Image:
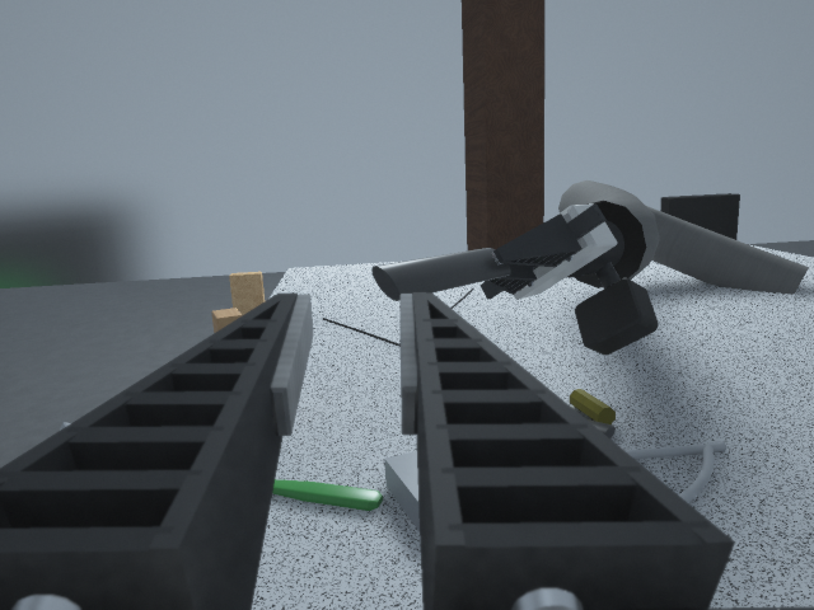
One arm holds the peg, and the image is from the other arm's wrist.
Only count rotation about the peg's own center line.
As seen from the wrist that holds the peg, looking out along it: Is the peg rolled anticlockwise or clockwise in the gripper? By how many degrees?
clockwise, 15 degrees
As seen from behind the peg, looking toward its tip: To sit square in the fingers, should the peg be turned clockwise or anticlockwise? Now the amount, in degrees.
anticlockwise, 15 degrees
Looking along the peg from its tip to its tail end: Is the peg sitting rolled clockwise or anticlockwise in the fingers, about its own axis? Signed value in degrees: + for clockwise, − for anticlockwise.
-15
